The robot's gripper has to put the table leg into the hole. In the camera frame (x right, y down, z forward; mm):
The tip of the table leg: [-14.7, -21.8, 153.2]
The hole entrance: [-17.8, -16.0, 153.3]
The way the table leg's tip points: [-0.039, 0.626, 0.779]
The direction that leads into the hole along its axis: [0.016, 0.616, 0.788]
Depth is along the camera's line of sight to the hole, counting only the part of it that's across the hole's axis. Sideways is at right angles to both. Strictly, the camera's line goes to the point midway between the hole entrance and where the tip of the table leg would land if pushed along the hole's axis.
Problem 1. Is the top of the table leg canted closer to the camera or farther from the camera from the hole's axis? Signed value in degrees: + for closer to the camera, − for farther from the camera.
0

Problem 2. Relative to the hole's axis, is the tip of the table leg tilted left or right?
left

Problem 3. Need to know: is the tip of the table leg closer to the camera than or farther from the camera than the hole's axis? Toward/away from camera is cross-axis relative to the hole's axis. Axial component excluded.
farther

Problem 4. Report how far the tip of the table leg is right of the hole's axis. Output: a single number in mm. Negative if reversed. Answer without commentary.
+3.8
